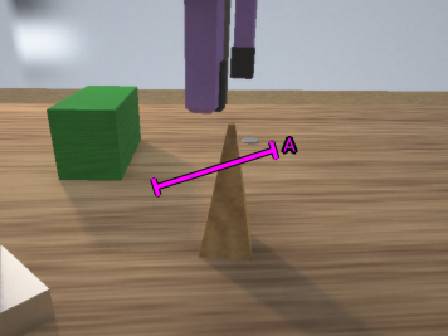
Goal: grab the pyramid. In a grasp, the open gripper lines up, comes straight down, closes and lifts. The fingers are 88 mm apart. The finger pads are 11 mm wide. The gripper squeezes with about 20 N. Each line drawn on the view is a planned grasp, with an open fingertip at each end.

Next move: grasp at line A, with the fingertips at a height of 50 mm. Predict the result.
It's held firmly, and lifts cleanly.
